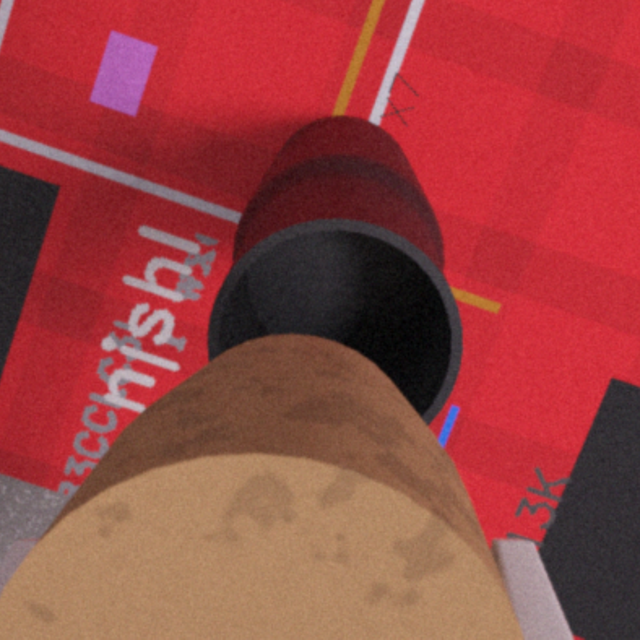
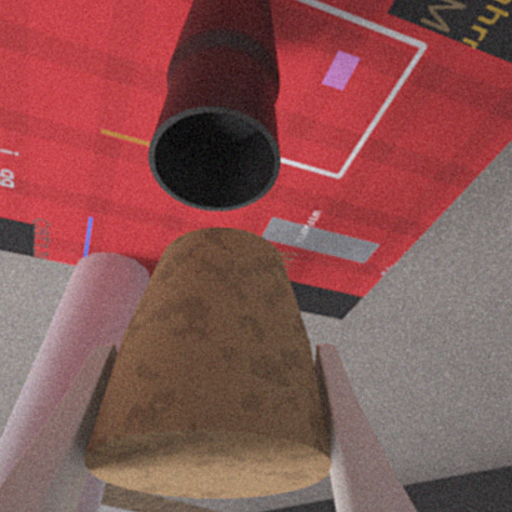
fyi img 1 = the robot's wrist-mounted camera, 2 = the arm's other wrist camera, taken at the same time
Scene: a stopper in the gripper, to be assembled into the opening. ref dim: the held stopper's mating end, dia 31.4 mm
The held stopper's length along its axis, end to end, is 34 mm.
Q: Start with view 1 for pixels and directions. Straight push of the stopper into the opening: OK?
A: No. Shift the stopper 3.8 mm right. Then slide it straight in.
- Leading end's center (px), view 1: [291, 455]
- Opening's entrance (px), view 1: [335, 344]
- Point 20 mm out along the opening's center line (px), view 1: [332, 406]
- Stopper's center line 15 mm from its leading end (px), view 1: [279, 541]
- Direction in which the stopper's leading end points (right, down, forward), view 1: [0.00, -0.14, 0.99]
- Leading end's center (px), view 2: [222, 268]
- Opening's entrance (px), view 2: [214, 164]
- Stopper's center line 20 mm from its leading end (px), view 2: [216, 369]
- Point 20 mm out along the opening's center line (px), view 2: [208, 219]
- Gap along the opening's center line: 32.9 mm
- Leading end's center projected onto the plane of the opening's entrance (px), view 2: [229, 167]
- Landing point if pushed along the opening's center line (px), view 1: [307, 338]
